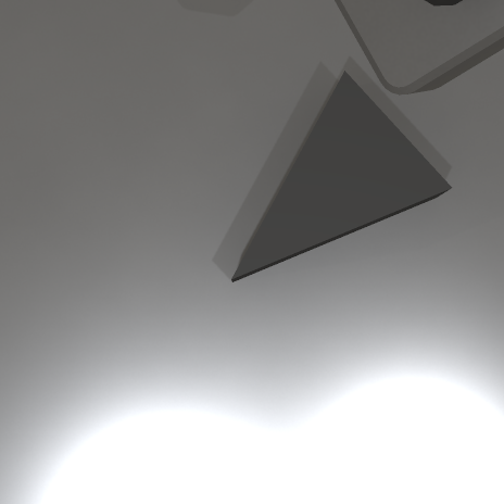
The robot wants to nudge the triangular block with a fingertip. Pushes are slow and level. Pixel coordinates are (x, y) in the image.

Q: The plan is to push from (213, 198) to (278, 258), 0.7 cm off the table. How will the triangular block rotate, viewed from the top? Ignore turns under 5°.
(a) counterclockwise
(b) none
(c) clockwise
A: a
